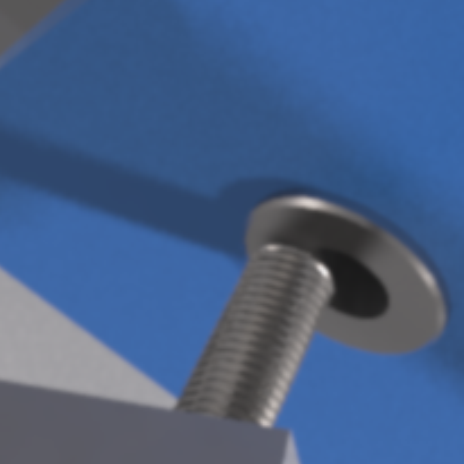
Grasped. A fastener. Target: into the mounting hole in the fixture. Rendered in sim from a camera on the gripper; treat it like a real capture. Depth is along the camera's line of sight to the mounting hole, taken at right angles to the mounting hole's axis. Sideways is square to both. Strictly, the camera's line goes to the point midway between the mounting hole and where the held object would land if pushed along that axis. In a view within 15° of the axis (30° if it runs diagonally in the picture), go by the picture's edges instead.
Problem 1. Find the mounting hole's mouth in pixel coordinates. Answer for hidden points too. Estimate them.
[343, 284]
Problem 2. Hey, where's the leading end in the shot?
[292, 273]
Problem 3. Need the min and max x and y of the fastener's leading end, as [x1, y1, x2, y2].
[251, 244, 333, 301]
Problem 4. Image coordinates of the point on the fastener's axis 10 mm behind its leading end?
[248, 366]
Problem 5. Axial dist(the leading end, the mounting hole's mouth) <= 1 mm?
yes
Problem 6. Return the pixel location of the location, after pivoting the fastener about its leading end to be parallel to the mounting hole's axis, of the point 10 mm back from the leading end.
[226, 362]
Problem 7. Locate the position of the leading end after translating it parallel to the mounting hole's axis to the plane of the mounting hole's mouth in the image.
[296, 268]
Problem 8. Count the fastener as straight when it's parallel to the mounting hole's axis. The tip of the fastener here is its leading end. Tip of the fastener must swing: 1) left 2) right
2
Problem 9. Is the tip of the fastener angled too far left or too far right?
Too far left
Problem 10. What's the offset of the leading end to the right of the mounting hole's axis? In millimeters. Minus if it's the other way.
-3
